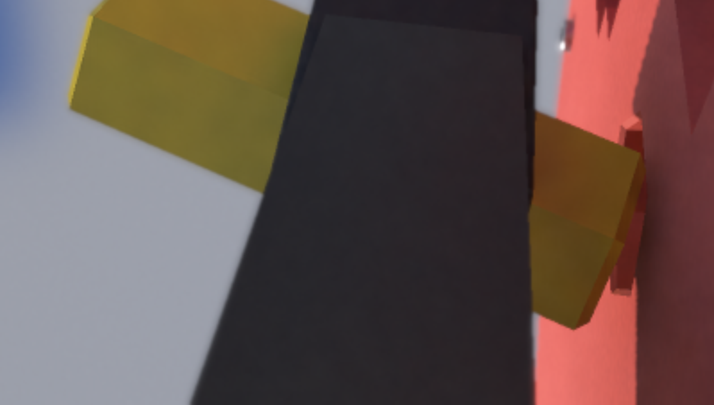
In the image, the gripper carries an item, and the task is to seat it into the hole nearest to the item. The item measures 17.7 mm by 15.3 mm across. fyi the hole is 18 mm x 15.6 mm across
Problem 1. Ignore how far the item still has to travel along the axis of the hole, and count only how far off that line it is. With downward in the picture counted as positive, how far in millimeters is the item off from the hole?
+4 mm

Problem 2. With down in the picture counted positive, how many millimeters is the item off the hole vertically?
4 mm

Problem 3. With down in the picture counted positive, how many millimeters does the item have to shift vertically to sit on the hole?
-4 mm

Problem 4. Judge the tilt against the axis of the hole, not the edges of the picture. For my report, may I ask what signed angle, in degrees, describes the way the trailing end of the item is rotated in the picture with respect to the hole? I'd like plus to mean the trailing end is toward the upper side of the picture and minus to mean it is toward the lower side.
+17°

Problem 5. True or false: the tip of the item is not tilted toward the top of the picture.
True

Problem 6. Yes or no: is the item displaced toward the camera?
Yes

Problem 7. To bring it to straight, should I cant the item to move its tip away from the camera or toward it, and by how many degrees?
Tip away from the camera, 5°

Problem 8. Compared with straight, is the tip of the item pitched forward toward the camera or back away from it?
The tip is pitched forward toward the camera.
